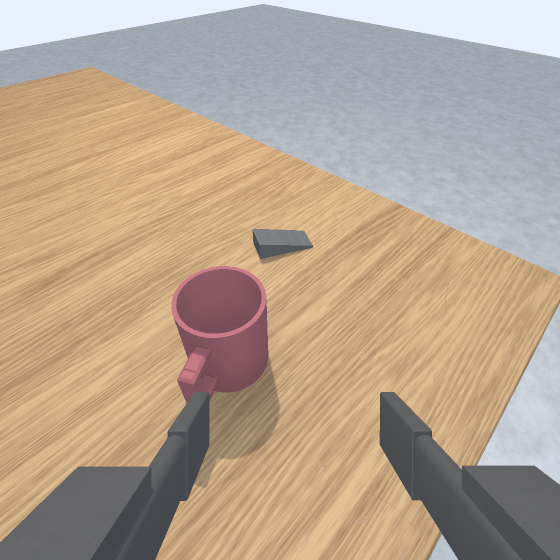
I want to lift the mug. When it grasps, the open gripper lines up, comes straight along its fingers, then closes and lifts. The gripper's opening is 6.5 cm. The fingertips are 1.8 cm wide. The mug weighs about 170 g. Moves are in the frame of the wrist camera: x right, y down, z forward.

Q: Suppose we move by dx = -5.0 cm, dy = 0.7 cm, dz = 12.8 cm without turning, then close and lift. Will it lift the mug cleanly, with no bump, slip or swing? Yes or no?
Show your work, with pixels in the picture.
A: Open fingertips: (176, 360) and (264, 360)
Their height above the table: 4.7 cm
Way in: clear.
The fingers overlap it by 3.3 cm from their tips.
Width at the pads: 4.1 cm
Once gripped, the pads press on it head-on.
Weight: about 170 g
Center of mass: (222, 340)
The pads can hold that.
Answer: Yes

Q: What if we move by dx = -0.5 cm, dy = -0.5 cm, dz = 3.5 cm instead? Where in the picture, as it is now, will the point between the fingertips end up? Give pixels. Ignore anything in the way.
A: (282, 378)

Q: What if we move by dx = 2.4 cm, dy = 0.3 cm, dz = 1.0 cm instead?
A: (352, 417)

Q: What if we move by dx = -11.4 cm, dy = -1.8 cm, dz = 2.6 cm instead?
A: (41, 357)

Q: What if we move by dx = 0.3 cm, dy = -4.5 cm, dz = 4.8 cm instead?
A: (297, 295)

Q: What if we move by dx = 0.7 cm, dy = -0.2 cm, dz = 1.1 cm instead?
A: (310, 403)

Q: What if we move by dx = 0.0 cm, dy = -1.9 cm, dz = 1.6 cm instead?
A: (293, 359)

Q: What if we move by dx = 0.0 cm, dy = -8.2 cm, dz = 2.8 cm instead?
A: (291, 216)

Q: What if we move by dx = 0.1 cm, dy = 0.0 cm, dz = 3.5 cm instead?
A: (293, 390)
